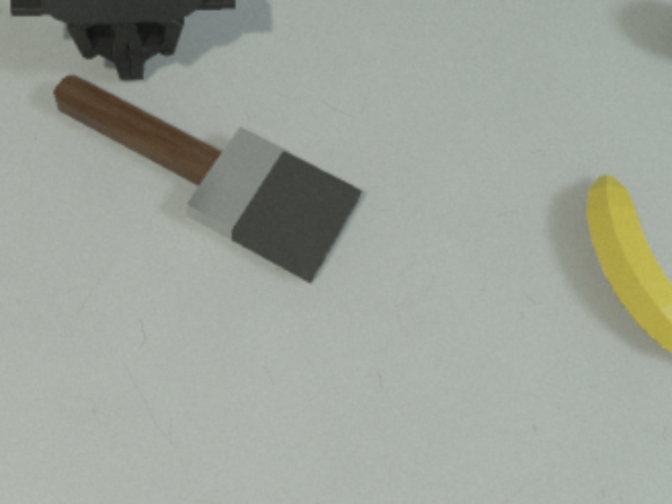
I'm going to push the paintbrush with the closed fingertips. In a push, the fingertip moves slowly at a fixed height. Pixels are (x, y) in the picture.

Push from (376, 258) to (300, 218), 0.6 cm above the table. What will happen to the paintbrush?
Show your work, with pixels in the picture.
In the picture, it goes mostly left.
The center of mass is at (222, 175).
The push's line passes through the center of mass.
Pushing left, through the center of mass, slides it with almost no turn.
Answer: It slides along with almost no turn.
